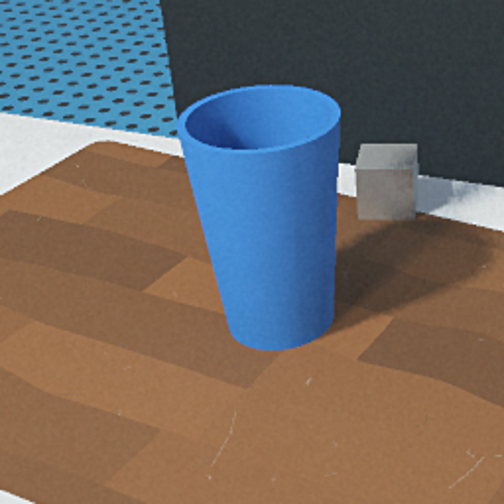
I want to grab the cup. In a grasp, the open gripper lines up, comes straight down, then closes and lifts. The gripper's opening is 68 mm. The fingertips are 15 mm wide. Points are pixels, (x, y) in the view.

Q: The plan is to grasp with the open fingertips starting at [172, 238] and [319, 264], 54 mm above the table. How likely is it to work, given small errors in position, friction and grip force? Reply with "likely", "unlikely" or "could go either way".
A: unlikely
